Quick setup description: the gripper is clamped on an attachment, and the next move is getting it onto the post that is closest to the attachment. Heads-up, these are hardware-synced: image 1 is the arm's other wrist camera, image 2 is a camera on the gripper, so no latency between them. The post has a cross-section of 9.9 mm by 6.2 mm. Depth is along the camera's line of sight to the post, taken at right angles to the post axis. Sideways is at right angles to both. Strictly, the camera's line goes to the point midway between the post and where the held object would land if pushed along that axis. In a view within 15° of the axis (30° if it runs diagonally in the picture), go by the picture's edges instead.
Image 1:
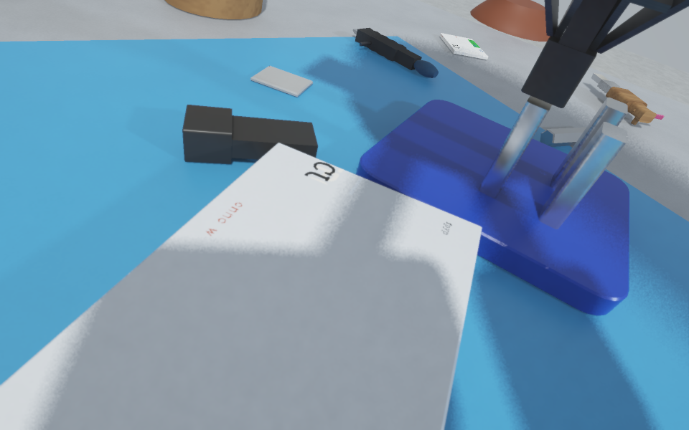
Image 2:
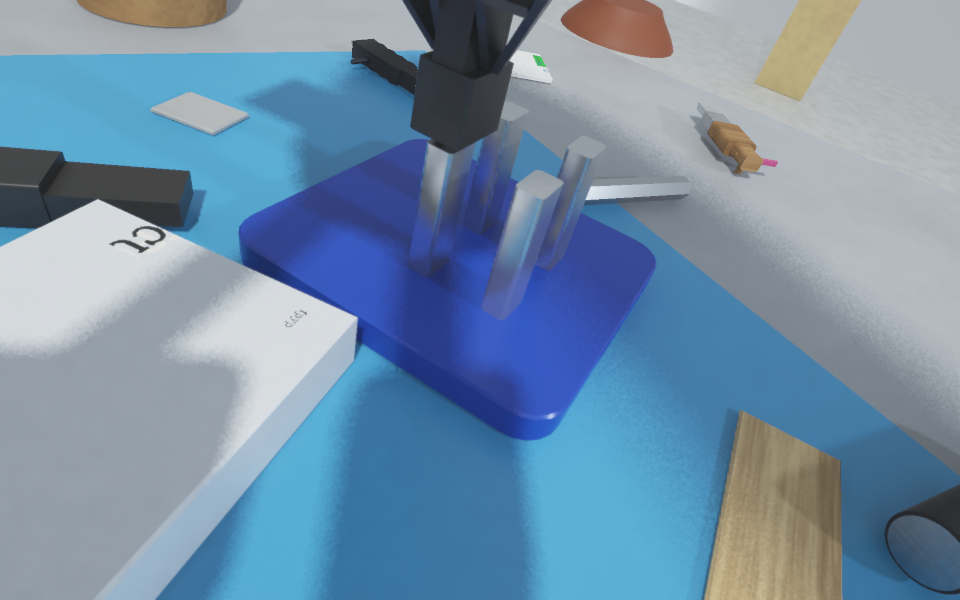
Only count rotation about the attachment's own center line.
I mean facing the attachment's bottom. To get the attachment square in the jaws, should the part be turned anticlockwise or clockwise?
clockwise
